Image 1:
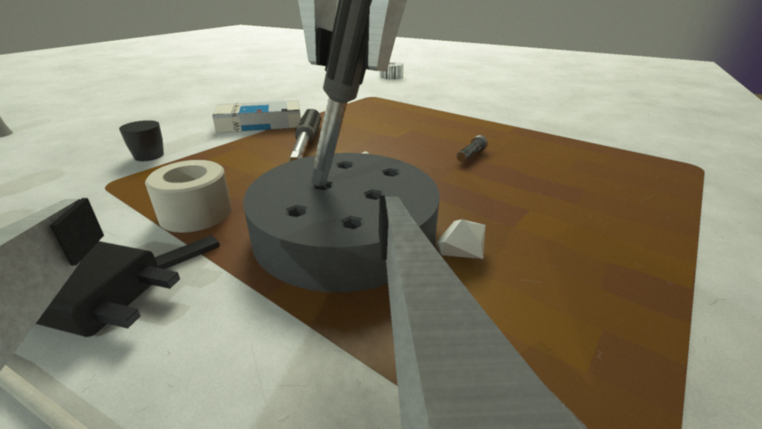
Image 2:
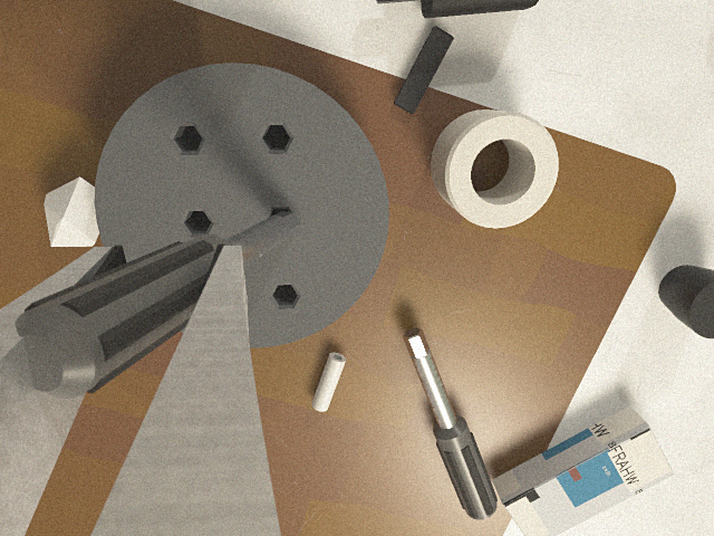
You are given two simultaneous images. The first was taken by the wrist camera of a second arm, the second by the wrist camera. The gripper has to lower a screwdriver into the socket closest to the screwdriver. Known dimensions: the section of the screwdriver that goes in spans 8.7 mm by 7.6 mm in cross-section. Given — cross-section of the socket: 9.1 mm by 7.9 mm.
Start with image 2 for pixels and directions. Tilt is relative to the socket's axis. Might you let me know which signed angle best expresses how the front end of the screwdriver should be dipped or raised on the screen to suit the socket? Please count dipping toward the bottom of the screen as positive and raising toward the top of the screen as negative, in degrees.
-2°

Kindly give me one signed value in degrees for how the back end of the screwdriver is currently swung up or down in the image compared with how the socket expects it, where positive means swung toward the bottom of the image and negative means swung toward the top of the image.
-2°

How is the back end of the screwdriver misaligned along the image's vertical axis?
Tilted up

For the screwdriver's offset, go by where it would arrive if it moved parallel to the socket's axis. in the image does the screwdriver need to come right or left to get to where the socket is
left

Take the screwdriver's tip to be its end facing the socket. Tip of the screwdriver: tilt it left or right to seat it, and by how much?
Left by 18°

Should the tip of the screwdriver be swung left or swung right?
It should be swung left.
